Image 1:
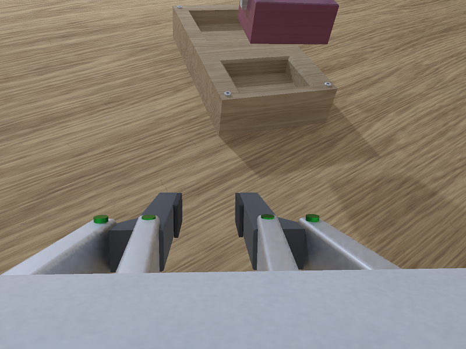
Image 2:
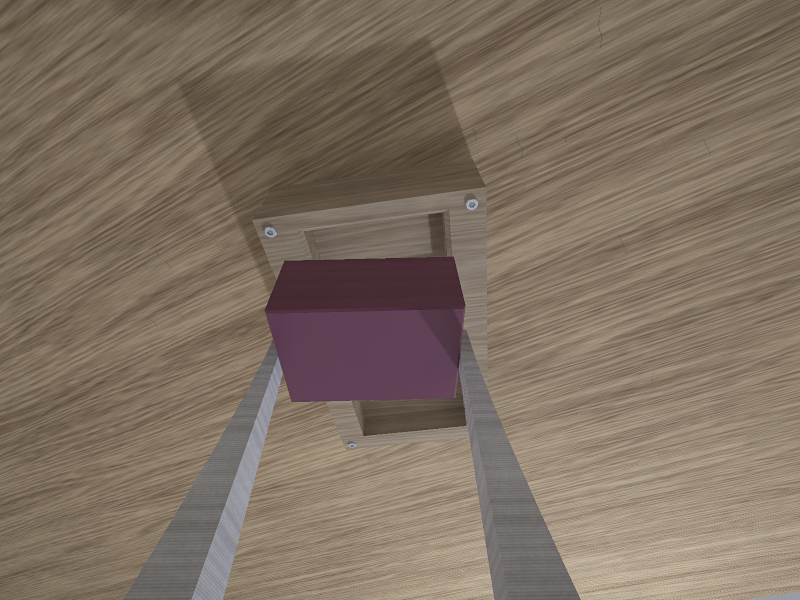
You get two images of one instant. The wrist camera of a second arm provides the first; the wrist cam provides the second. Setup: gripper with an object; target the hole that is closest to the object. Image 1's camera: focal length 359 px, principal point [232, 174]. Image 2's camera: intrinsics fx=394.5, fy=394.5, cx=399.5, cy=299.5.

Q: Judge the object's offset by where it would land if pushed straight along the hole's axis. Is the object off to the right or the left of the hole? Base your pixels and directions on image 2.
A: It's off to the left.
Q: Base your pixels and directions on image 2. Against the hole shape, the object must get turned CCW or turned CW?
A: CCW
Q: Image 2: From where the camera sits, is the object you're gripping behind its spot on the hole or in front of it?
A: In front
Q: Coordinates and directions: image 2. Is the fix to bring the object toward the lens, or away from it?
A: Away from the lens, 8.0 mm.
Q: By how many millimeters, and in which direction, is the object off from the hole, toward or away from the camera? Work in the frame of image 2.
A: 8.0 mm toward the camera
